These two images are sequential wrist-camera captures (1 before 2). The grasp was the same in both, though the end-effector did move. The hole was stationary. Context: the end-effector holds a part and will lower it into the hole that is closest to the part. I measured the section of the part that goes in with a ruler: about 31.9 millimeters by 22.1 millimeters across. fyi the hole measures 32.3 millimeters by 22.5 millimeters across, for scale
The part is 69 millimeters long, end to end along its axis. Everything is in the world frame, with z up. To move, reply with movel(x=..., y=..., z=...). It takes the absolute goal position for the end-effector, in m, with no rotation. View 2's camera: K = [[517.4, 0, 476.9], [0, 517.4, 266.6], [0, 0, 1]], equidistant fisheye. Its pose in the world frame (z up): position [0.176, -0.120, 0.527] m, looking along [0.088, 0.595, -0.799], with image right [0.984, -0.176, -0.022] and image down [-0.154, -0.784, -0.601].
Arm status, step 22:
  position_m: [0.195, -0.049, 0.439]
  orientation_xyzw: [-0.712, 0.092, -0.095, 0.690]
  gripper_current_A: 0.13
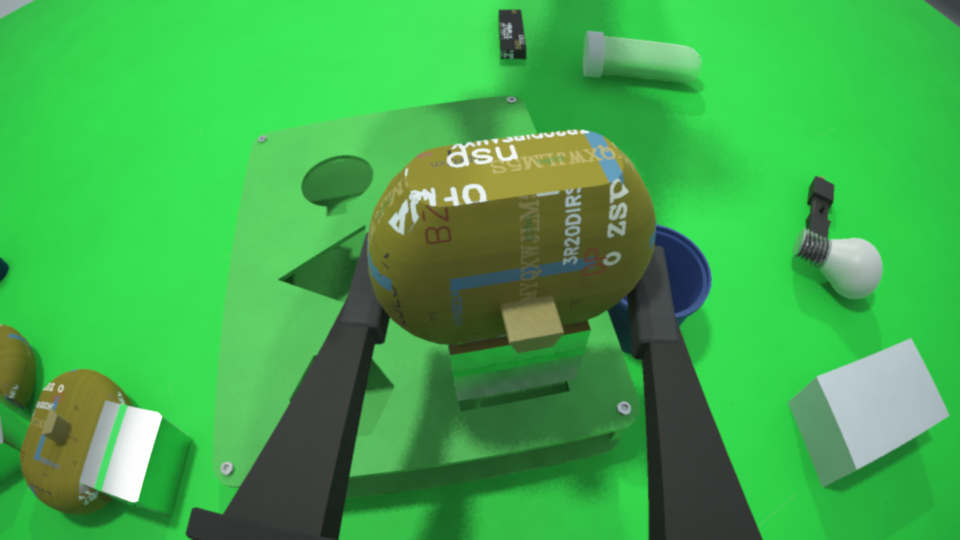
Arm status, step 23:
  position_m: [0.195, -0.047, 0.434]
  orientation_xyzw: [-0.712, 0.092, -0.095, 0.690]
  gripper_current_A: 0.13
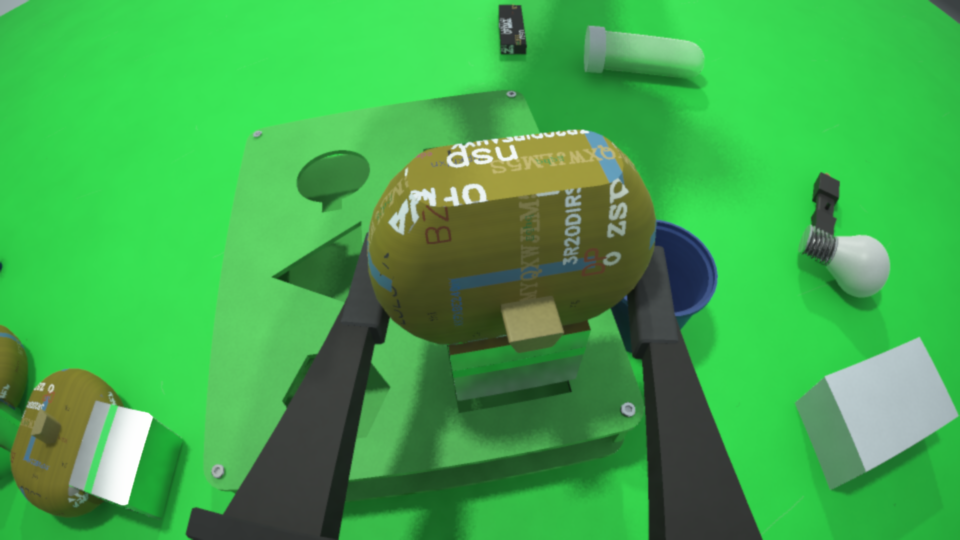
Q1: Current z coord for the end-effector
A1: 0.434
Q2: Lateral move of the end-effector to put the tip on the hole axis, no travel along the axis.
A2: movel(x=0.195, y=-0.047, z=0.434)
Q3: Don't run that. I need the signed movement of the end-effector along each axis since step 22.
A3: [0.000, 0.002, -0.005]
